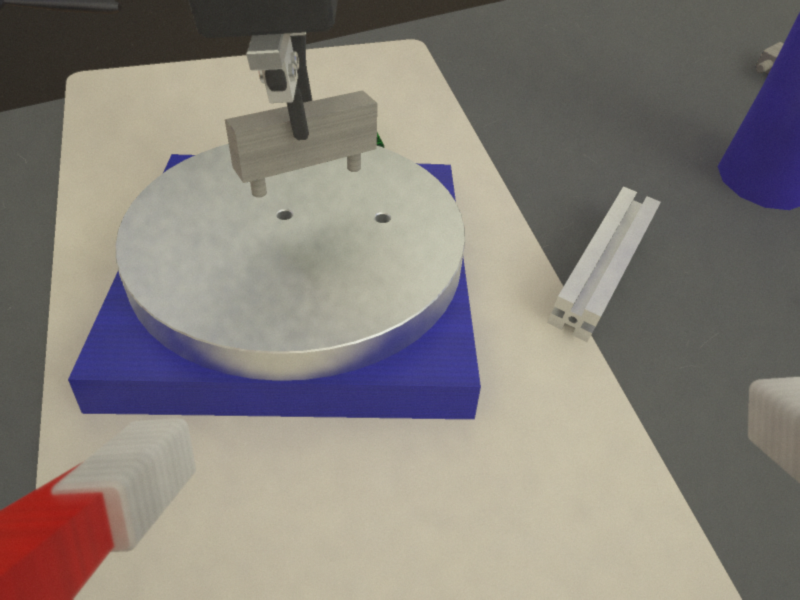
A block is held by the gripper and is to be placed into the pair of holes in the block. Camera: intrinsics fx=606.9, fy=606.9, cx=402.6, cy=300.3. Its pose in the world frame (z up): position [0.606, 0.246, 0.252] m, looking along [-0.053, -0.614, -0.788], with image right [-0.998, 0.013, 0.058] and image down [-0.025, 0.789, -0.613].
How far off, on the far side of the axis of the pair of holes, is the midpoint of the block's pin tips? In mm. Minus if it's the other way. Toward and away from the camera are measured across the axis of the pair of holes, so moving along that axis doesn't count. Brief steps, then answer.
Leading end at (308, 181), pair of holes at (333, 216)
Gap along the axis ≈ 18.6 mm
Pushed straight in, it lands at (310, 215)
Its miss has a component of 1.8 px away from the camera
Scale that way ≈ 1.32 px/mm
Offset = 1.8 / 1.32 = 1.4 mm
=> 1.4
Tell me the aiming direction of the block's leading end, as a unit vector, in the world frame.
[0.00, 0.13, -0.99]
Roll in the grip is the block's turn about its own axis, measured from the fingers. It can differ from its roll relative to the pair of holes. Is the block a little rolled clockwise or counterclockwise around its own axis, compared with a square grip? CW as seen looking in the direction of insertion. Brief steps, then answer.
Across its leading end, its midline runs from (252, 196) to (359, 167)
Square in the fingers, that would run from (249, 179) to (366, 183)
So it's rolled about 29° counterclockwise
=> counterclockwise
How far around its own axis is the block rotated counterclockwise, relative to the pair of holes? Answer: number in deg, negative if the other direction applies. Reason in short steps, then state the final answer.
Across its leading end, its midline runs from (252, 196) to (359, 167)
Matched to the pair of holes, that would run from (249, 179) to (366, 183)
So it's rolled about 29° counterclockwise
=> 29
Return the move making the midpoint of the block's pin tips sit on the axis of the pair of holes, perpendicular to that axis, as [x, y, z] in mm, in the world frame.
[-10.8, 0.2, 0.0]
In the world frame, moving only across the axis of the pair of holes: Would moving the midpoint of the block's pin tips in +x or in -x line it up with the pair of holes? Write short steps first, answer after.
Move right ≈ 10.7 mm, along [-0.99, -0.10, -0.01]
Move away from the camera ≈ -1.3 mm, along [0.10, -0.99, -0.12]
x: 10.7 × -0.99 + -1.3 × 0.1 = -10.7 mm
=> -x
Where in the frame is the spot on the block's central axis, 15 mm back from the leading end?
(306, 151)
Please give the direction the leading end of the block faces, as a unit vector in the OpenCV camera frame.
[-0.05, 0.71, 0.70]
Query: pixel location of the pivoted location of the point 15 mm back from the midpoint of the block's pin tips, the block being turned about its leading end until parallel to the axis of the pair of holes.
(306, 151)
